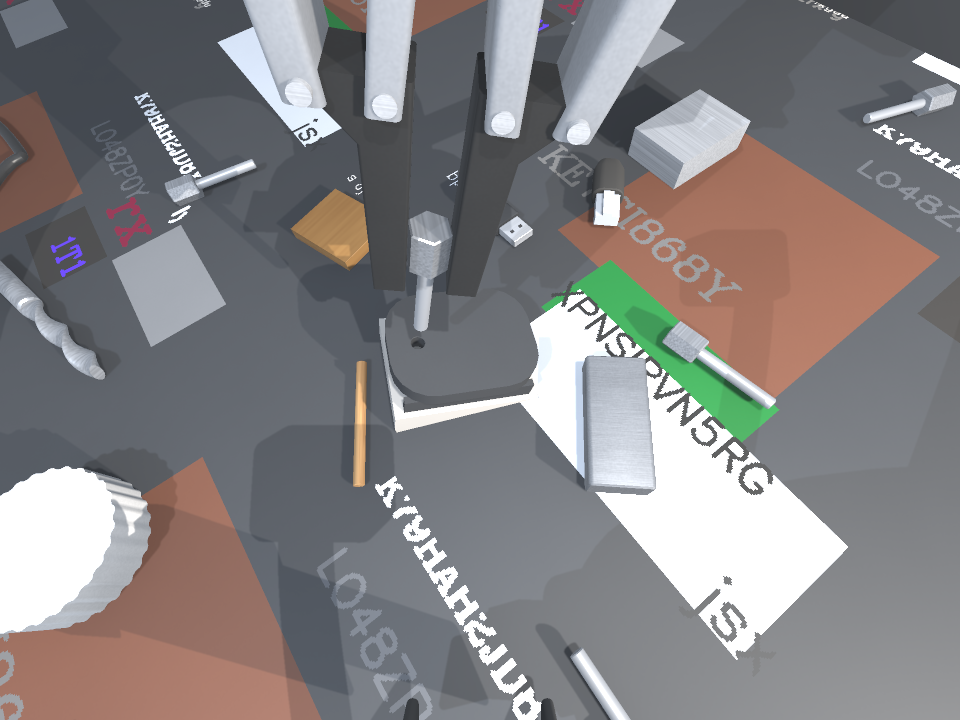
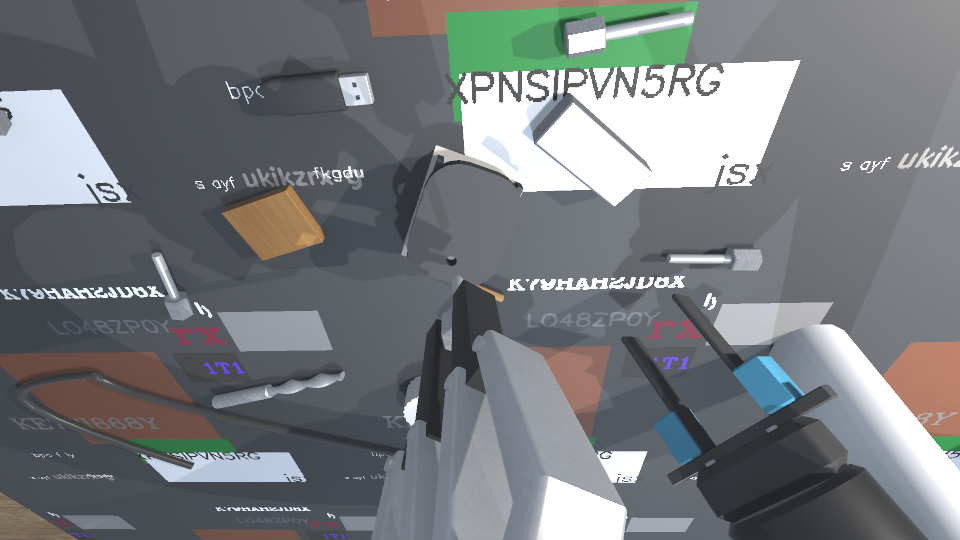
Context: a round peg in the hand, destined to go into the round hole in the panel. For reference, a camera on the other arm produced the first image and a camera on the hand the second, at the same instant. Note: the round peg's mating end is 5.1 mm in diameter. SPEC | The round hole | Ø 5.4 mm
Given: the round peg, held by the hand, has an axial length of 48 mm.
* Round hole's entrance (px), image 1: [417, 342]
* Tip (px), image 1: [420, 325]
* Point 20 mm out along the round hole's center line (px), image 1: [420, 313]
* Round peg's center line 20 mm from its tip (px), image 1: [424, 291]
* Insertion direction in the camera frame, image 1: [-0.17, 0.48, 0.86]
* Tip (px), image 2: [457, 280]
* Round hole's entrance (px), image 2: [451, 261]
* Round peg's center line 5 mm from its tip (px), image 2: [457, 285]
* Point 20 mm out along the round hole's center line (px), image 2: [451, 280]
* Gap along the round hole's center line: 17.1 mm
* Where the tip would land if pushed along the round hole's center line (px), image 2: [457, 263]
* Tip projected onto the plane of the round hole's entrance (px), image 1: [418, 350]
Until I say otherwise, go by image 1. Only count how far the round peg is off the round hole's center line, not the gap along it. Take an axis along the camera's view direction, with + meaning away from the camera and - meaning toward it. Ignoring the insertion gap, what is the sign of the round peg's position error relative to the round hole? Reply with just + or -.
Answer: -
